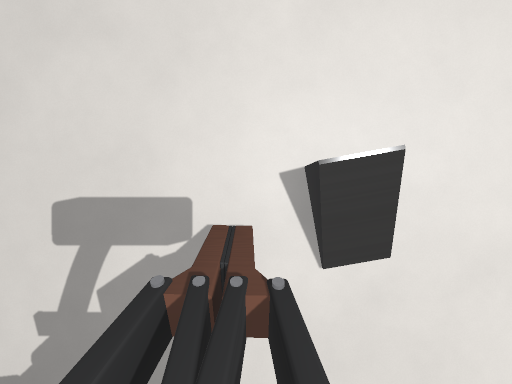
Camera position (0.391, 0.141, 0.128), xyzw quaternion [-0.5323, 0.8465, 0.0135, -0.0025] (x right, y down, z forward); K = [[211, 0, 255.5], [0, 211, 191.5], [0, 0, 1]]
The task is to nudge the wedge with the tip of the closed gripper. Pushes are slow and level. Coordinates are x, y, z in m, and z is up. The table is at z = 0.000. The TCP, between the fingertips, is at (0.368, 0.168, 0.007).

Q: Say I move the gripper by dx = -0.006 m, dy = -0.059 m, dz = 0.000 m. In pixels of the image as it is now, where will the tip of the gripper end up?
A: (330, 206)

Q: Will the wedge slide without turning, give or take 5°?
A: Yes

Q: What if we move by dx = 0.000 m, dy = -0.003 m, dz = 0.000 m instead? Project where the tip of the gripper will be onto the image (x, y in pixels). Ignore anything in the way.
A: (237, 239)
